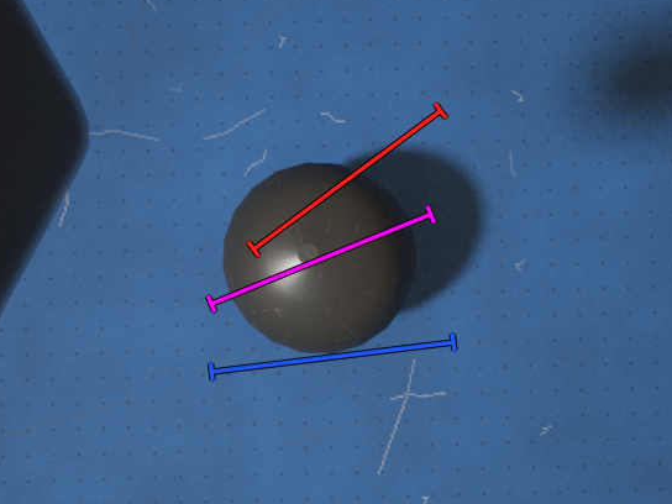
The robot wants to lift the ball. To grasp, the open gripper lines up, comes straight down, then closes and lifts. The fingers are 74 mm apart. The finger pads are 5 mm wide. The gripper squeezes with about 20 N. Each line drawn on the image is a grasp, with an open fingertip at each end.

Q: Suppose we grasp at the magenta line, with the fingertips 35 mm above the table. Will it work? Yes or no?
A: Yes
